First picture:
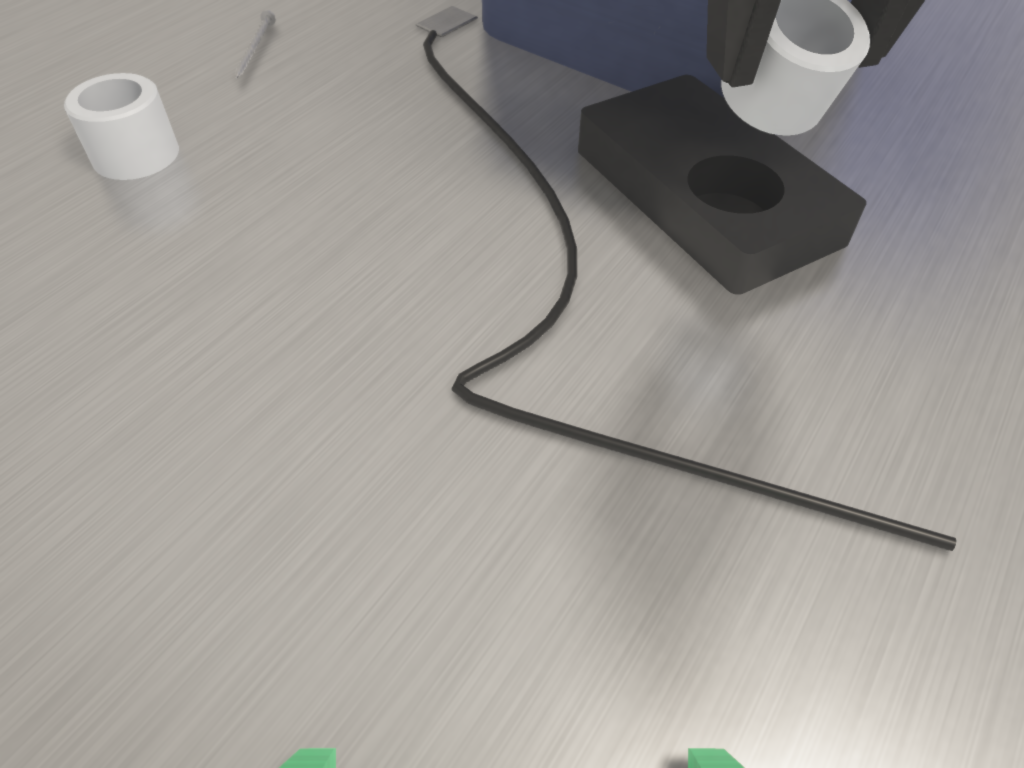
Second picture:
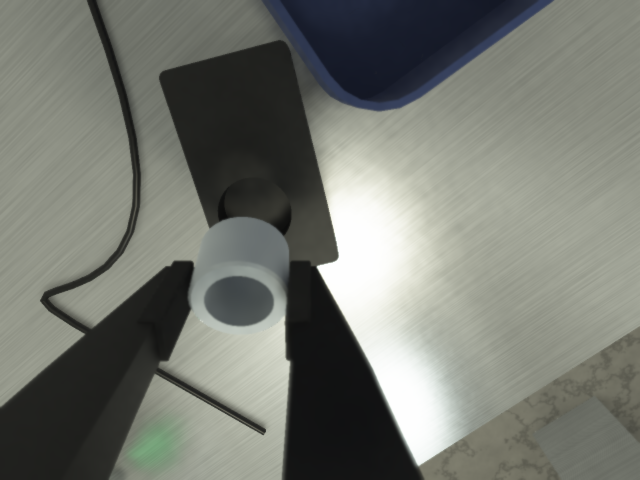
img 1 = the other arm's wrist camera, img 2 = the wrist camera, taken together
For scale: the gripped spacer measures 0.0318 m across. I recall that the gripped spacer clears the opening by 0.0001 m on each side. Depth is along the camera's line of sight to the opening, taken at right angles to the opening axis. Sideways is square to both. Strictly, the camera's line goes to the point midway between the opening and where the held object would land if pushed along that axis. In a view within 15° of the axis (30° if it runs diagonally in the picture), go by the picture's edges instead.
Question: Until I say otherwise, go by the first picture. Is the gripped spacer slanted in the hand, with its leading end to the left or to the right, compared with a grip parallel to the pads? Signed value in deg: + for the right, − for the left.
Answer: -3
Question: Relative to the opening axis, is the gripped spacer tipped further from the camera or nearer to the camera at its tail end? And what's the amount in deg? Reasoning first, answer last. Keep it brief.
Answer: If it were straight, the gripped spacer would be seen about 62° from end-on
It's seen about 50° from end-on
Its tail end leans 62 - 50 = 12° nearer to the camera, so its leading end points further from the camera
=> Nearer, 12°
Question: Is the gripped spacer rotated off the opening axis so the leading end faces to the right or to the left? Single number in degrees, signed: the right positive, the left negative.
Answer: -13
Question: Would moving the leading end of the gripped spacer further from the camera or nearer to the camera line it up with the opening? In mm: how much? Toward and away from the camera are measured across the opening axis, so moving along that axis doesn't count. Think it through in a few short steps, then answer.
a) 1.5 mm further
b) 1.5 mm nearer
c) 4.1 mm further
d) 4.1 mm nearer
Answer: The first picture: leading end at [773, 92], opening at [735, 183]
The second picture: leading end at [245, 253], opening at [254, 214]
Let g be the gap along the axis, d the offset away from the first picture's camera, and s the offset to the right in the first picture
s ≈ 3.5 mm
In the first picture it looks 27.2 mm out along the axis: 0.82 g + 0.57 d = 27.2
In the second picture it looks 14.5 mm out along the axis: 0.28 g - 0.94 d + 0.16 s = 14.5
Solving: g = 36.0 mm, d = -4.1 mm
=> c
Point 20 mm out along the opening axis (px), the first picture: [750, 130]
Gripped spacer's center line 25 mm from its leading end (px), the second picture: [239, 302]
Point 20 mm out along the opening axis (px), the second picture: [248, 227]
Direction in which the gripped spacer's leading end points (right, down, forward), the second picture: [-0.07, -0.59, 0.81]
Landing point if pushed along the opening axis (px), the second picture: [256, 225]
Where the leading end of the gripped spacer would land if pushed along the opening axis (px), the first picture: [744, 192]
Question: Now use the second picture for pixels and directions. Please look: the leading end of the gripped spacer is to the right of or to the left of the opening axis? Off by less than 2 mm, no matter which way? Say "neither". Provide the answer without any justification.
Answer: Right
